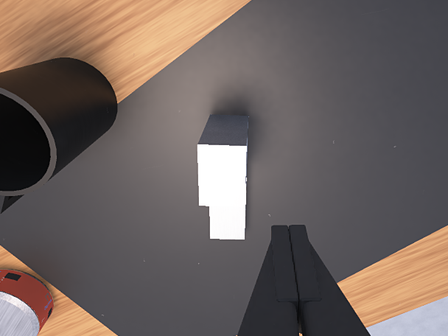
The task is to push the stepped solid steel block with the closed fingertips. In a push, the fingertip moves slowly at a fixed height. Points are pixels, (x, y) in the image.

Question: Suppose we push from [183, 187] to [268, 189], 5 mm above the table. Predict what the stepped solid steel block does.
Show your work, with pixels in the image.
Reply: In the image, it goes mostly right.
The center of mass is at [226, 169]. Projected to the push's height, it's at [228, 158].
The push's line passes below the center of mass.
Pushing right, below the center of mass, turns it counterclockwise.
Answer: It slides, and turns counterclockwise by about 55° (seen from above).
